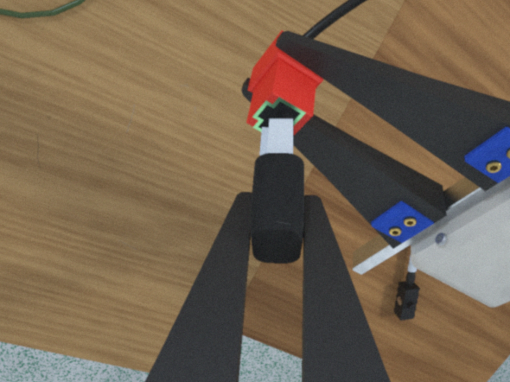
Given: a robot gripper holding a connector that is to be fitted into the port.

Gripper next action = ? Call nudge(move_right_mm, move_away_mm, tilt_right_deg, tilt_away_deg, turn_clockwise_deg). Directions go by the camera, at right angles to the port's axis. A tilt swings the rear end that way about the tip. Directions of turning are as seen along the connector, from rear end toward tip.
nudge(-1.4, -0.7, -4, -2, 34)
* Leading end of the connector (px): [281, 133]
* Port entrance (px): [278, 120]
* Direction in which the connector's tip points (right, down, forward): [0.04, -0.77, 0.63]
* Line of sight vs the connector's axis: 44°
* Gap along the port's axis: 4.5 mm
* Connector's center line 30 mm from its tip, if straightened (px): [268, 214]
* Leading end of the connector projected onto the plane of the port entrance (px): [283, 122]
